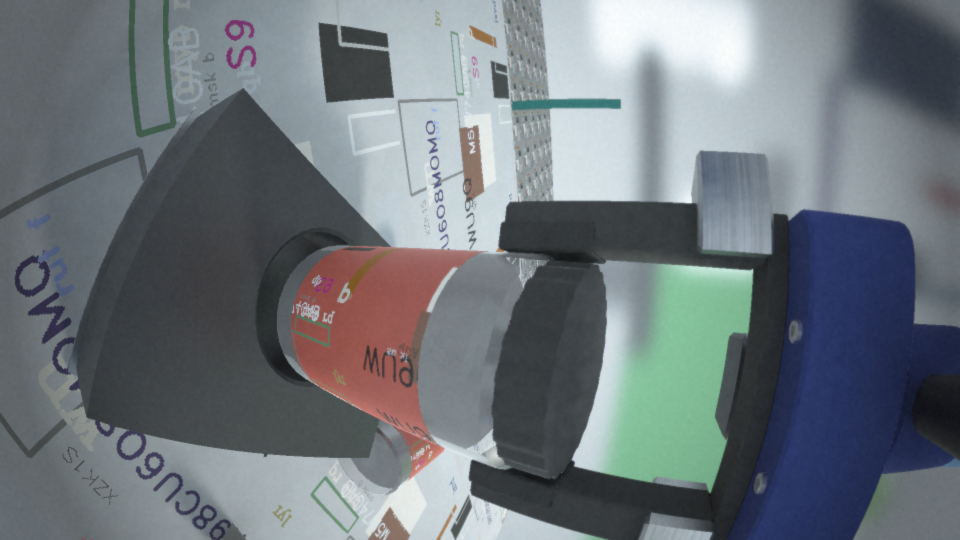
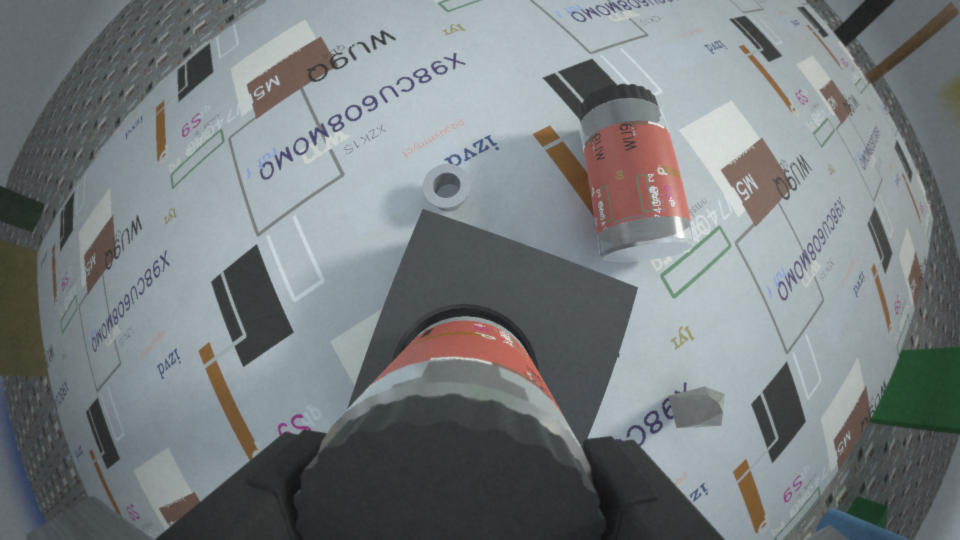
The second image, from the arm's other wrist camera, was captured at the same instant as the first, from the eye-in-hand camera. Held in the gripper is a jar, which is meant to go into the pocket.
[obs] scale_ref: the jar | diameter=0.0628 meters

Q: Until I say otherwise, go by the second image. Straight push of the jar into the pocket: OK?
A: No. Swing the jar's rear end 10 degrees toward the top of the picture, pivoting on its leading end. Then slide it straight in.
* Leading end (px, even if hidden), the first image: [337, 316]
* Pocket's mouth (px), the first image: [322, 309]
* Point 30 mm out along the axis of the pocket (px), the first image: [370, 320]
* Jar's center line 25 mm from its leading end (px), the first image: [373, 326]
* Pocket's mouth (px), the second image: [463, 378]
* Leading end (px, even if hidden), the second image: [466, 381]
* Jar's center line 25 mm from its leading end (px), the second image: [463, 401]
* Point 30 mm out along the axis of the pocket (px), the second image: [460, 388]
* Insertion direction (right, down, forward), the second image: [0.00, 0.17, 0.99]
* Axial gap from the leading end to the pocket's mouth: 10.3 mm
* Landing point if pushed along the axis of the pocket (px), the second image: [467, 378]
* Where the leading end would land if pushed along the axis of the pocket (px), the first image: [321, 312]

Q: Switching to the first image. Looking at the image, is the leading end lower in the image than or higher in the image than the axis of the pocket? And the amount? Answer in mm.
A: 1.6 mm lower
